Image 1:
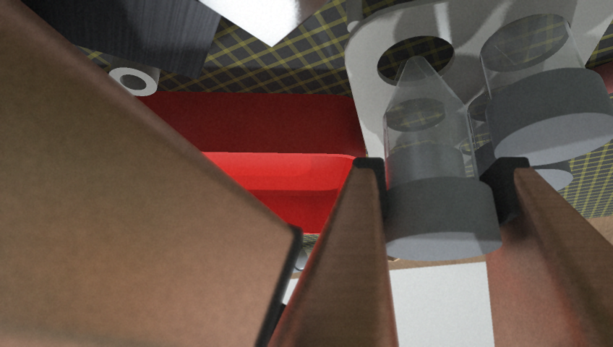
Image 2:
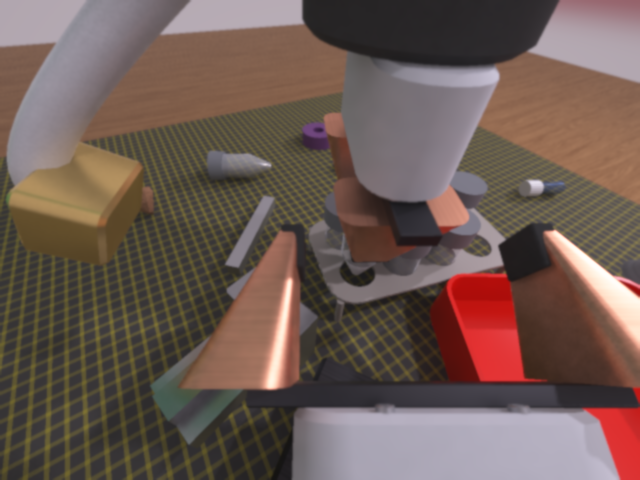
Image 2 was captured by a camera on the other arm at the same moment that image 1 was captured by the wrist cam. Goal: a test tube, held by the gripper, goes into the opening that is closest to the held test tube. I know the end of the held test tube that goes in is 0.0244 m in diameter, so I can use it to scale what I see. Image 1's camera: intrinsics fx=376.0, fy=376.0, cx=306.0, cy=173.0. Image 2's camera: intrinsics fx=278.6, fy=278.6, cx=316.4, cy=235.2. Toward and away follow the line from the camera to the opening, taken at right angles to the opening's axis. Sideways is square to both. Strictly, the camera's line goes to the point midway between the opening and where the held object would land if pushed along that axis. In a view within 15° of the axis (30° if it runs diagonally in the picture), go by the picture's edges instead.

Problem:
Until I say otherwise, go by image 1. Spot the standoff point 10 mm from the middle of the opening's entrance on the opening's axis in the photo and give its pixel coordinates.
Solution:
[418, 88]
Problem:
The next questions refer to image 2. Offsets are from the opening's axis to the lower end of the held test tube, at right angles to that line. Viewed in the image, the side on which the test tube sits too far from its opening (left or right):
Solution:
Left
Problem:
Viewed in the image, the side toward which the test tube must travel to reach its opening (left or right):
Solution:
Right
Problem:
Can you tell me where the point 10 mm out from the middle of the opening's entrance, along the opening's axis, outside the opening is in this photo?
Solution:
[359, 262]
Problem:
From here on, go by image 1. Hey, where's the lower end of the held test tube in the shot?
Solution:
[415, 62]
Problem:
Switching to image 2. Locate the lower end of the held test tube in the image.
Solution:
[356, 271]
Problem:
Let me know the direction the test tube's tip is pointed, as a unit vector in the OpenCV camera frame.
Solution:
[-0.03, 0.66, 0.75]
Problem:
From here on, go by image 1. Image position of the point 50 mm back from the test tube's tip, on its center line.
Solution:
[433, 205]
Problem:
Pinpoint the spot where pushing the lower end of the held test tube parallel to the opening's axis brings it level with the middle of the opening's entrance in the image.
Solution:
[415, 61]
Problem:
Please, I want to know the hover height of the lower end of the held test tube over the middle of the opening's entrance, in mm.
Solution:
0.2 mm
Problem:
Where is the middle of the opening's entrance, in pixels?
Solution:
[415, 63]
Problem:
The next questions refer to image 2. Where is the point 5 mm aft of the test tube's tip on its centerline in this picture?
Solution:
[357, 267]
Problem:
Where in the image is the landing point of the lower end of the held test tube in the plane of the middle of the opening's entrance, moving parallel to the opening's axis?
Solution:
[356, 271]
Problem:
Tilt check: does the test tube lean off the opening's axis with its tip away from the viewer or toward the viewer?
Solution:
Away
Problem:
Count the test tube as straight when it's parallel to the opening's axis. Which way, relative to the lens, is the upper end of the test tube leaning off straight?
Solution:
Toward the lens
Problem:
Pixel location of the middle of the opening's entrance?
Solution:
[357, 271]
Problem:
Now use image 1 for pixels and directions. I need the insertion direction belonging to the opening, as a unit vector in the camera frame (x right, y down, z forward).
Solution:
[0.00, -0.91, 0.41]
